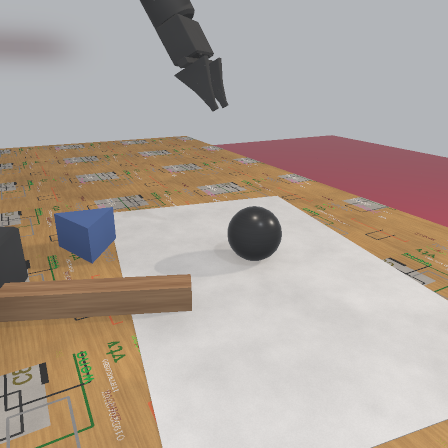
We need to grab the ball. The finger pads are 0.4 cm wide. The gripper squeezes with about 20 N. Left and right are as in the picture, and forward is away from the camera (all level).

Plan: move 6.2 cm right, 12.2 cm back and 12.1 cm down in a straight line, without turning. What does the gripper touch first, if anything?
Nothing
